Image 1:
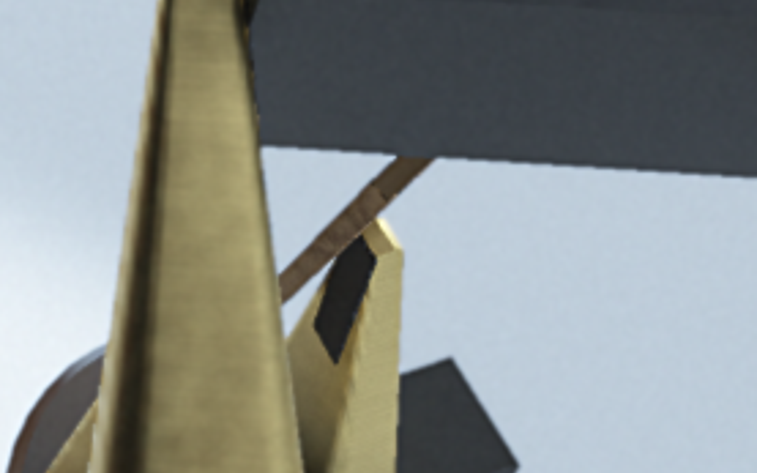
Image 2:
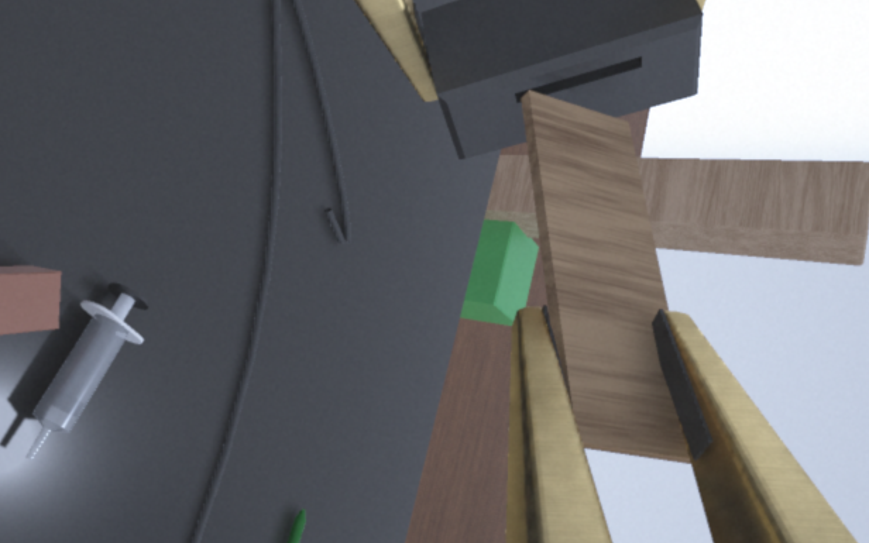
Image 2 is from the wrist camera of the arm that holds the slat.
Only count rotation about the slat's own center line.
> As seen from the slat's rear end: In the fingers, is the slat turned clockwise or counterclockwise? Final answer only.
Clockwise
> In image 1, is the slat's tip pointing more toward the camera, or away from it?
Toward
